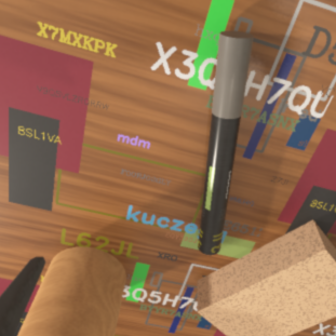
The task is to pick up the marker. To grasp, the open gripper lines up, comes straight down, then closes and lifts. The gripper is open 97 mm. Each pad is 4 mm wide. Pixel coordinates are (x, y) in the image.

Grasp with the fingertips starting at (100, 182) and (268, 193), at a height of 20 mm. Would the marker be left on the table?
Yes.
